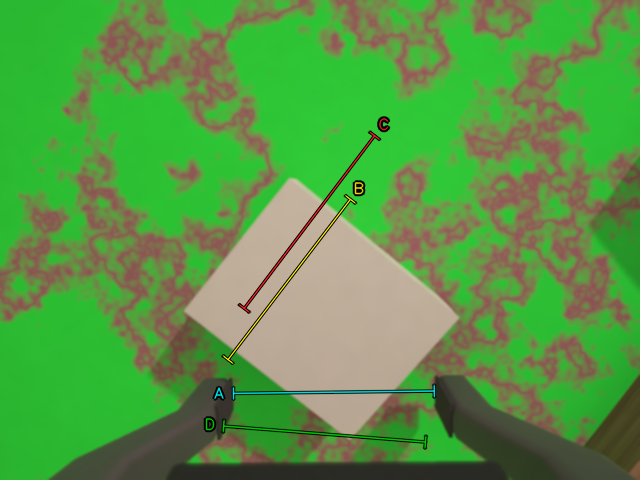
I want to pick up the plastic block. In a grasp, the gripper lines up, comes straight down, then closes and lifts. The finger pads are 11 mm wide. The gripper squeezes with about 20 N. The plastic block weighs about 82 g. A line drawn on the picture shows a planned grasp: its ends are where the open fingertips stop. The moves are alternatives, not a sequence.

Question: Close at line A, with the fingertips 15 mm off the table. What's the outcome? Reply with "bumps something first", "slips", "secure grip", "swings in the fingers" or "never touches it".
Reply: slips

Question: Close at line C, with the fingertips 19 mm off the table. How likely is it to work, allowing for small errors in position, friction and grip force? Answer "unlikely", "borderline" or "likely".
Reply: unlikely

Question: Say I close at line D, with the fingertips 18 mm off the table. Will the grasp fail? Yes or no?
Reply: Yes
